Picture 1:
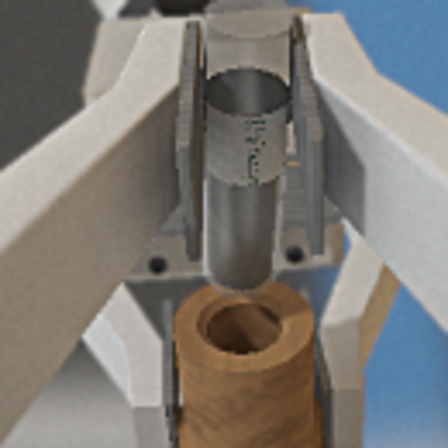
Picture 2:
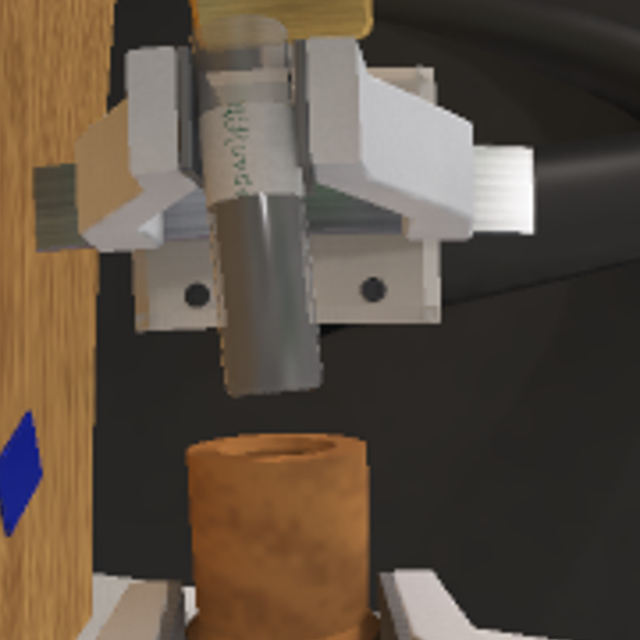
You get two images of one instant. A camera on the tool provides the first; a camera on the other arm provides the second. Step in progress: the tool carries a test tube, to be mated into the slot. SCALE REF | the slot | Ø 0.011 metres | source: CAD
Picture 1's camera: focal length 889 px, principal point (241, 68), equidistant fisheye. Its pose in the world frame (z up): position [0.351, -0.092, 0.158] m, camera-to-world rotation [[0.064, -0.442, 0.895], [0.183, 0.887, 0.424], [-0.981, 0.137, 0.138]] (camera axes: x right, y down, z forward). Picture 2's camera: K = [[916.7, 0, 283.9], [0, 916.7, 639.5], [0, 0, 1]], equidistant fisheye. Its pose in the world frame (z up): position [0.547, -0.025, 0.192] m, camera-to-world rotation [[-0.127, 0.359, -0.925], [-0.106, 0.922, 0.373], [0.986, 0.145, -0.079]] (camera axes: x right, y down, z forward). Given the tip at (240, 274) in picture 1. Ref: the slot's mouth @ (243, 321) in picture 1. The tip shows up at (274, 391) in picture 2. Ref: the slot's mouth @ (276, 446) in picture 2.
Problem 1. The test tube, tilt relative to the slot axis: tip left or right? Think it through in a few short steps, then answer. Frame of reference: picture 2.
Tip at (274, 391)
30 mm back along its center line: (247, 127)
If it were straight, that would be at (265, 118)
The difference has a component of 18.1 px left
At about 9.38 px/mm, that's 18.1 / 9.38 = 1.9 mm
Its rear end leans asin(1.9 / 30) = 4° that way, so its tip points right
Answer: Right
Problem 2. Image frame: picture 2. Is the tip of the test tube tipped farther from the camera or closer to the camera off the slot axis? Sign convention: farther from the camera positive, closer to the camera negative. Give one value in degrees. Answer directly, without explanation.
-6
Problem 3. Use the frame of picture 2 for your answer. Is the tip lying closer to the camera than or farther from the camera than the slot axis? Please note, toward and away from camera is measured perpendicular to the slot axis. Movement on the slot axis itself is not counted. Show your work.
Picture 2: tip at (274, 391), slot at (276, 446)
Picture 1: tip at (240, 274), slot at (243, 321)
Let g be the gap along the axis, d the offset away from picture 2's camera, and s the offset to the right in picture 2
s ≈ 0.0 mm
In picture 2 it looks 5.9 mm out along the axis: 0.99 g + 0.15 d = 5.9
In picture 1 it looks 6.8 mm out along the axis: 0.74 g - 0.67 d - 0.03 s = 6.8
Solving: g = 6.4 mm, d = -3.1 mm
Answer: Closer
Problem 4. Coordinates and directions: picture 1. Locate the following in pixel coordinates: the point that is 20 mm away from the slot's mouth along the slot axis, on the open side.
(236, 209)
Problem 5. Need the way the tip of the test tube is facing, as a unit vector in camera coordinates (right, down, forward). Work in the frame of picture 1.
[-0.03, 0.85, 0.53]
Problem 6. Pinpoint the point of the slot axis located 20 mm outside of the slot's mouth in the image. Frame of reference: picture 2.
(270, 268)
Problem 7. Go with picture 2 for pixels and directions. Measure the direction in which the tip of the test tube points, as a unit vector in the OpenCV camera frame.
[0.10, 0.96, 0.25]
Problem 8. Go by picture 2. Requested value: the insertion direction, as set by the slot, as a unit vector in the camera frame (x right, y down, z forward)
[0.03, 0.93, 0.36]
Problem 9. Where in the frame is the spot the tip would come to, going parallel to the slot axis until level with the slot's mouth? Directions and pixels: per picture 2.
(276, 450)
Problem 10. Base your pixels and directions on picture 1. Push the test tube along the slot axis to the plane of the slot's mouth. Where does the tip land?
(242, 308)
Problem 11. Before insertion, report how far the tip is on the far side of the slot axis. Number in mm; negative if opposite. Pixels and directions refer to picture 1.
3.0
